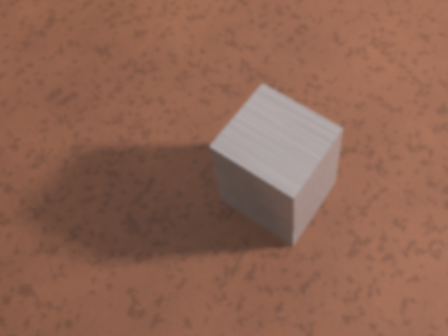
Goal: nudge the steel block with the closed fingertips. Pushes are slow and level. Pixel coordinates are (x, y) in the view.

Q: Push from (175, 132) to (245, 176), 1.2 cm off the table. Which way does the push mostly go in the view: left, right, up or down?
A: right

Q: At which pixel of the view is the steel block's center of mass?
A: (277, 166)

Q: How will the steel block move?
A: It slides, and turns counterclockwise by about 30° (seen from above).
